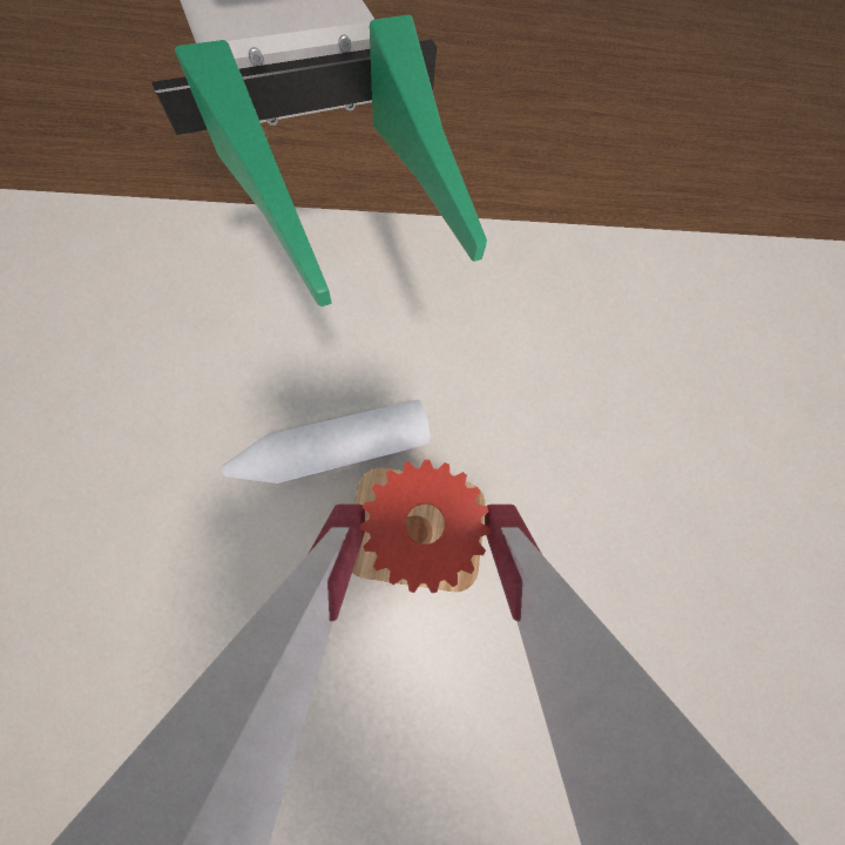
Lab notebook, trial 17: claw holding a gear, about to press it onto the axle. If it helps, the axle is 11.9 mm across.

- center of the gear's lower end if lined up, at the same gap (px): (421, 533)
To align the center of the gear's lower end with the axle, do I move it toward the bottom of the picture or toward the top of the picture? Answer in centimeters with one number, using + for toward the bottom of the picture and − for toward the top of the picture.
0.30
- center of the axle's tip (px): (416, 532)
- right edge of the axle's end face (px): (427, 532)
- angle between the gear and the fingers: 27 degrees
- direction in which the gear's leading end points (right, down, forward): [0.00, 0.27, 0.96]
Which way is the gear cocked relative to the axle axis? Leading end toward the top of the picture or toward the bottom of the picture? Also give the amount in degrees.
down, 1 degree
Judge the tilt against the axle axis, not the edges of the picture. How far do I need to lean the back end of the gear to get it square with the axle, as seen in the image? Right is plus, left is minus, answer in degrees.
7°
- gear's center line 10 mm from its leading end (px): (425, 523)
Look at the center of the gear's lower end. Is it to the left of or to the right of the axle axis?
right
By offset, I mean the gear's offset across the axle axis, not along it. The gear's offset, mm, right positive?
1.2 mm
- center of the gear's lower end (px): (425, 524)
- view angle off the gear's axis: 1 degree
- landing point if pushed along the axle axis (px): (419, 523)
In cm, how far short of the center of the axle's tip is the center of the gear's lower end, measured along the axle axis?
Can't tell exactly when looking along the axis: probably 0.30 to 1.90 cm. A side view would settle it.
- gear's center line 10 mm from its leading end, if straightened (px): (429, 524)
